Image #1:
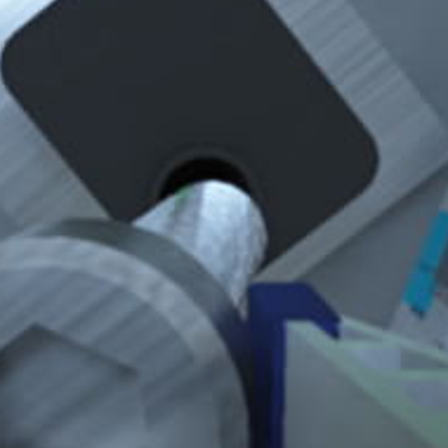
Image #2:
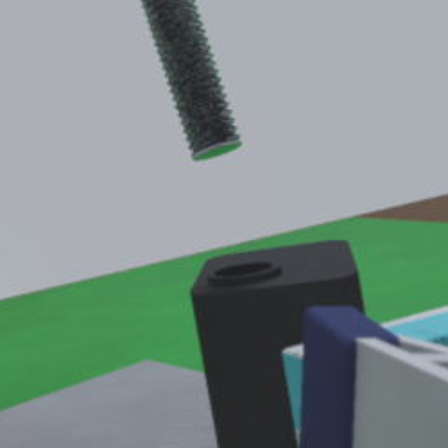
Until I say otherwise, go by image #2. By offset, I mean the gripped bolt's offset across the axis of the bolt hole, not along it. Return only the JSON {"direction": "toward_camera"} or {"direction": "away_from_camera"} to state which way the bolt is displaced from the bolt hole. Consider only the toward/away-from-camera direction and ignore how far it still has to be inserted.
{"direction": "away_from_camera"}

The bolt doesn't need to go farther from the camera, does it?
No, it doesn't.

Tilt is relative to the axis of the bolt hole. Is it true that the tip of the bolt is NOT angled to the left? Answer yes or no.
yes

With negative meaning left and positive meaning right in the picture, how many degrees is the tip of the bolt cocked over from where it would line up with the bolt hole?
8°

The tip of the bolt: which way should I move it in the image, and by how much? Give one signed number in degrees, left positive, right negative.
8°

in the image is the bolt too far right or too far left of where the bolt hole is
too far left

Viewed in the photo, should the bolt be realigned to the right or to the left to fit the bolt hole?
Right

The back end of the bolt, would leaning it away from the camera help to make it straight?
No

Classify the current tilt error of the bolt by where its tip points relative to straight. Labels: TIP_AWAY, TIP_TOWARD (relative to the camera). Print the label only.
TIP_TOWARD

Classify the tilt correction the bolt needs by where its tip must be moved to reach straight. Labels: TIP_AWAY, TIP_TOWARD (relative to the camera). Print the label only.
TIP_AWAY
